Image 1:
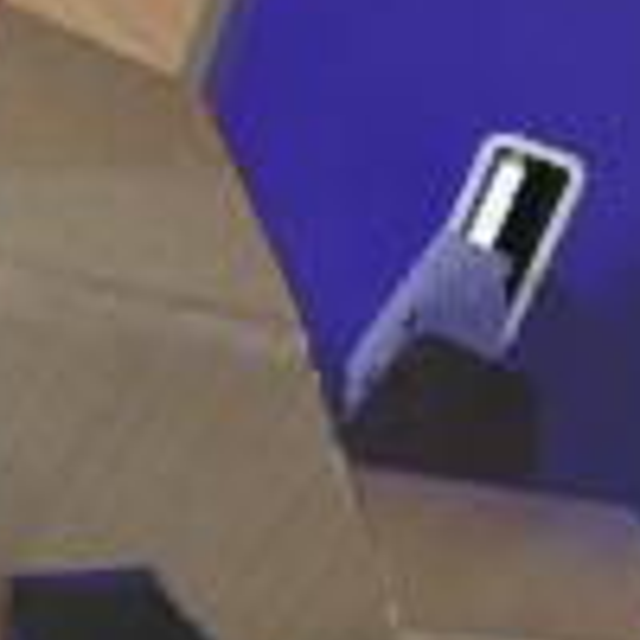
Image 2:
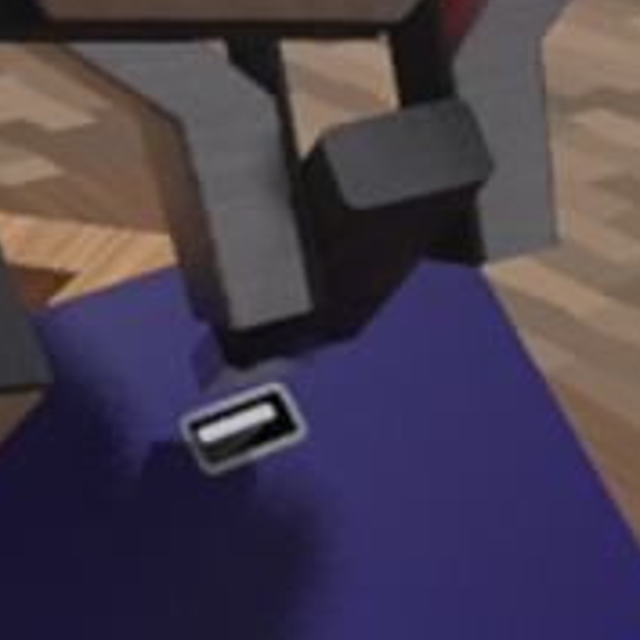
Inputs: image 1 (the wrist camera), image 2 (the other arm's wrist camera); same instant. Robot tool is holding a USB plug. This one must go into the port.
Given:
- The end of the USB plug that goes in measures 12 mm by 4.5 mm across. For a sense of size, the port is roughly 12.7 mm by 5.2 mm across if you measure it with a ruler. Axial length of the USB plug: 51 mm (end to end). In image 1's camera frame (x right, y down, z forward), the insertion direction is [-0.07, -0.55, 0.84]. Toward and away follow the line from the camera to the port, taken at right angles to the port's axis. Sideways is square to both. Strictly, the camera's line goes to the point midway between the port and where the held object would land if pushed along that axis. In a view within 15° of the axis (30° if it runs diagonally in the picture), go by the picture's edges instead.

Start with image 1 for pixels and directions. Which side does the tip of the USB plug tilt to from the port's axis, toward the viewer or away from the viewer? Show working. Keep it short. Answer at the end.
If it were straight, the USB plug would be seen about 27° from end-on
It's seen about 38° from end-on
Its rear end leans 38 - 27 = 11° away from the viewer, so its tip points toward the viewer
Answer: Toward

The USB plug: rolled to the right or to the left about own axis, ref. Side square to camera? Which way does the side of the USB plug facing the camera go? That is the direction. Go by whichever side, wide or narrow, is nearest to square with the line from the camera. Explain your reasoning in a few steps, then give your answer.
Across its tip, its midline runs from (395, 291) to (460, 322)
Square to the camera, that would run from (391, 303) to (464, 310)
So it's rolled about 26° to the right
Answer: Right

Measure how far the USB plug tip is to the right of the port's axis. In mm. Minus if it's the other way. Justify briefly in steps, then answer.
Tip at (428, 306), port at (498, 242)
Gap along the axis ≈ 8.5 mm
Pushed straight in, it lands at (425, 245)
Its miss has a component of 72.9 px to the left
Scale that way ≈ 15.73 px/mm
Offset = 72.9 / 15.73 = 4.6 mm
Answer: -4.6

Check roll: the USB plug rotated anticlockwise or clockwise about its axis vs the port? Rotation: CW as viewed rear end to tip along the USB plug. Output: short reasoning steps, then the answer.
Across its tip, its midline runs from (395, 291) to (460, 322)
Matched to the port, that would run from (393, 294) to (462, 318)
So it's rolled about 8° clockwise
Answer: Clockwise
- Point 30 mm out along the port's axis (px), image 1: (522, 485)
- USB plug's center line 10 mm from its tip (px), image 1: (418, 413)
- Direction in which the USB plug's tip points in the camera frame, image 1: [0.01, -0.69, 0.72]
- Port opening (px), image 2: (243, 427)
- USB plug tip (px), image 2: (247, 362)
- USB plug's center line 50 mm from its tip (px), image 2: (406, 155)
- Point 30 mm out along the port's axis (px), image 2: (380, 299)
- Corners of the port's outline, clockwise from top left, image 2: (185, 423), (278, 388), (301, 431), (208, 467)
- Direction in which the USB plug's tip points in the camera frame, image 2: [-0.28, 0.50, 0.82]
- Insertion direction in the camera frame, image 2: [-0.45, 0.55, 0.71]
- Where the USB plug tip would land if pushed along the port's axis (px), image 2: (211, 397)

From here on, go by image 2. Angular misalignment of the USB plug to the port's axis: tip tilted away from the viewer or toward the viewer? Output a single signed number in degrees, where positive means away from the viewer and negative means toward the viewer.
11

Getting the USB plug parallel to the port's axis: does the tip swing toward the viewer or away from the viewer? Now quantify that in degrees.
Toward, 11 degrees

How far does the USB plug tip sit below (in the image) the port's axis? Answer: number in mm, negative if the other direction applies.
-4.6

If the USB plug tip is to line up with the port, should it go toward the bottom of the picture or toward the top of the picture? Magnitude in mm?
Down, 4.6 mm
